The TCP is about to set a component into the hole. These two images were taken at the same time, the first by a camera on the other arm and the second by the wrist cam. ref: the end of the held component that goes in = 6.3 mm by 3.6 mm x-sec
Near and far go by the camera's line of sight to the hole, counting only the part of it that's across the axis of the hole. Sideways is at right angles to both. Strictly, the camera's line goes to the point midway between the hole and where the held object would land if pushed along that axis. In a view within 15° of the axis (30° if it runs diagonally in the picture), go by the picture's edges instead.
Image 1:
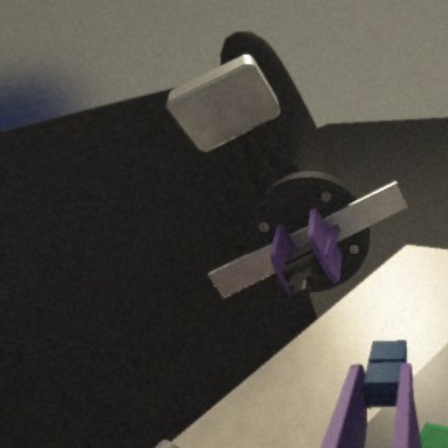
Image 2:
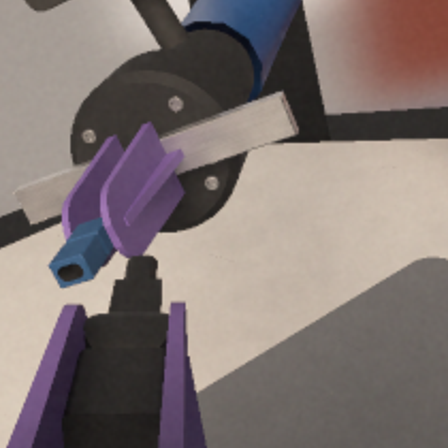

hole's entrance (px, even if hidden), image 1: (390, 350)
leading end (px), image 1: (300, 295)
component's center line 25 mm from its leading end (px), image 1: (304, 273)
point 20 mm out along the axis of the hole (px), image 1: (394, 320)
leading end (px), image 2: (142, 262)
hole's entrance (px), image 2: (70, 272)
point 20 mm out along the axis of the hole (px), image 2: (39, 317)
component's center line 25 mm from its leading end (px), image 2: (132, 332)
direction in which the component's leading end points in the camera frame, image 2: [0.00, -0.35, 0.94]
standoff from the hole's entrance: 24.9 mm
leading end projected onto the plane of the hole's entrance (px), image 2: (171, 209)
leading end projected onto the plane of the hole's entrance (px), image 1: (278, 329)
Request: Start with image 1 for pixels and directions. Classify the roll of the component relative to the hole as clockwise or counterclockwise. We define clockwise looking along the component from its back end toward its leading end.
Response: clockwise
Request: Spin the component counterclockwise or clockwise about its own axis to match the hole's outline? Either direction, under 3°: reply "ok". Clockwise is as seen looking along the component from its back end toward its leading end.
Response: counterclockwise
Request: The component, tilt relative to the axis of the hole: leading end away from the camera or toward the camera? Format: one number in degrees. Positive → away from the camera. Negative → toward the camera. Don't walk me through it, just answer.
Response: -7
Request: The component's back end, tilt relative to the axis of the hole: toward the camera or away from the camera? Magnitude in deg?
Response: 7° away
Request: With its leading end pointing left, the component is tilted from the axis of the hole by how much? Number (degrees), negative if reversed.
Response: -9
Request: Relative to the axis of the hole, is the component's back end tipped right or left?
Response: left
